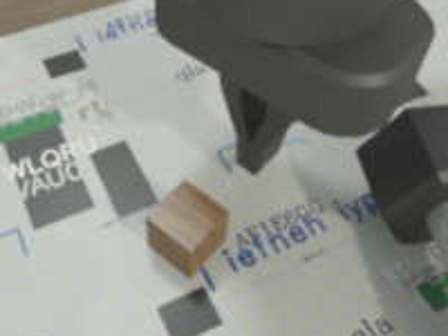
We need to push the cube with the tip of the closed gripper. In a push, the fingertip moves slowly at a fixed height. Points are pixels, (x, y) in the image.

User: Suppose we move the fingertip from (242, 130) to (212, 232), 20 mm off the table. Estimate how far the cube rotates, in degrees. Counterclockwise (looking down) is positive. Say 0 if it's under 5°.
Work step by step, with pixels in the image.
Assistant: In the image, it goes mostly down.
The center of mass is at (187, 228). Projected to the push's height, it's at (187, 220).
The push's line passes right of the center of mass.
Pushing down, right of the center of mass, turns it clockwise.
Answer: -26
